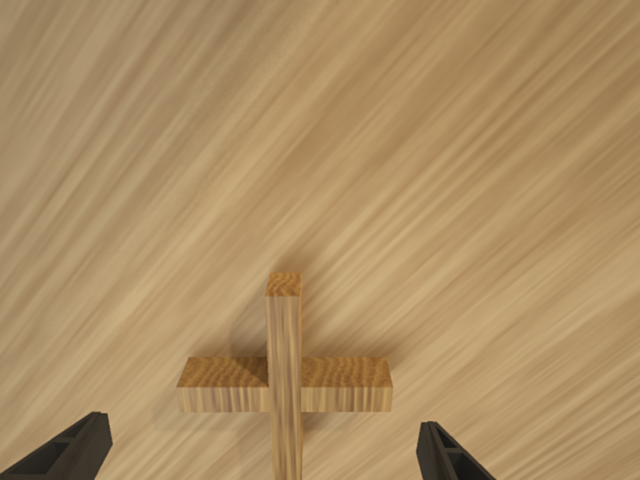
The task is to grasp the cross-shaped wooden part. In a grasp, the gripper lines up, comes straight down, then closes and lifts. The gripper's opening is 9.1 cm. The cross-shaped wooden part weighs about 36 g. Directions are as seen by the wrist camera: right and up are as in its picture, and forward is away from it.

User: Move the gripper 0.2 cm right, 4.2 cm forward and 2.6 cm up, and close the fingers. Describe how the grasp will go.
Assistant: The fingers miss it, and close on air.
